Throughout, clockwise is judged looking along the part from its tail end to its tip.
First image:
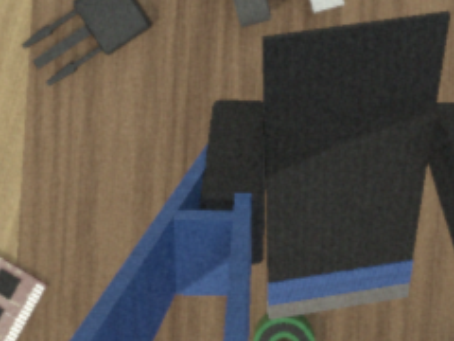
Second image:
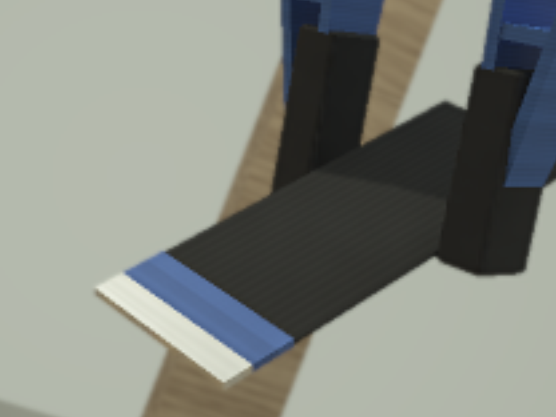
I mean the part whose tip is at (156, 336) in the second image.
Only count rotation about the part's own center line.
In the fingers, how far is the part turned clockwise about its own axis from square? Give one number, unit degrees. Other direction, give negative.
-11
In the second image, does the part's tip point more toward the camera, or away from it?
Toward
